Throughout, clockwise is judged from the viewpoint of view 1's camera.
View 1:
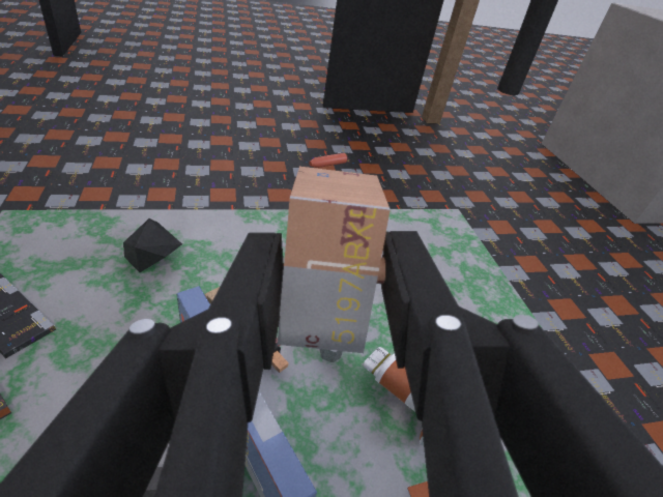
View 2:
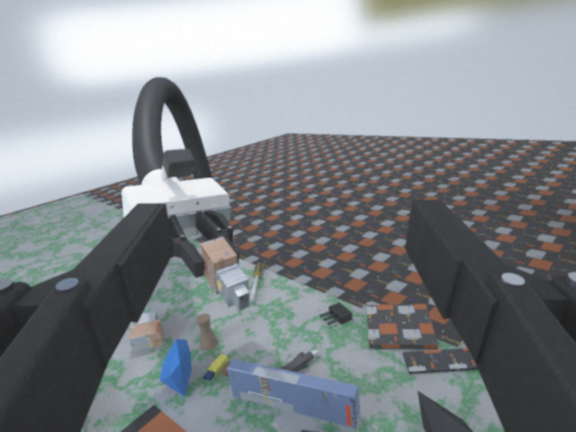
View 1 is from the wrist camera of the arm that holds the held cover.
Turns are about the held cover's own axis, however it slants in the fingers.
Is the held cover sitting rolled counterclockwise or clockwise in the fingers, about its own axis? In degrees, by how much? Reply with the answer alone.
Clockwise, 8 degrees
